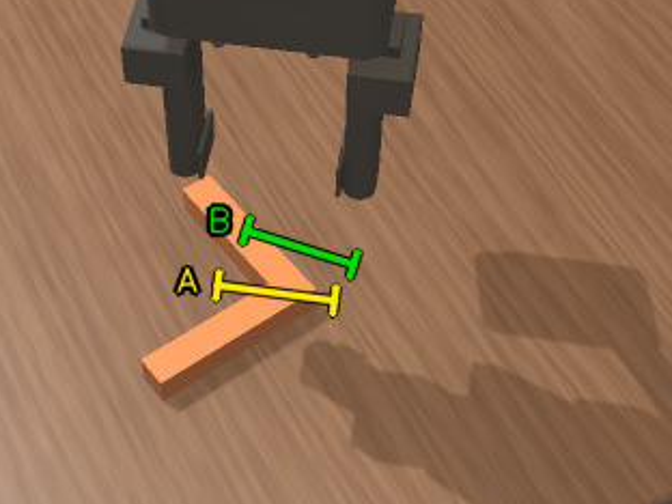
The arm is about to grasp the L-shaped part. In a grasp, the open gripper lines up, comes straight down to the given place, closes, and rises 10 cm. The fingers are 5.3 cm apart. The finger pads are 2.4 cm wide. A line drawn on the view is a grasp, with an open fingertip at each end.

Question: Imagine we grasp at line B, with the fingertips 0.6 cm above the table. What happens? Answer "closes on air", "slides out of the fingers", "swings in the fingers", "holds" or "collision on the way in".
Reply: collision on the way in
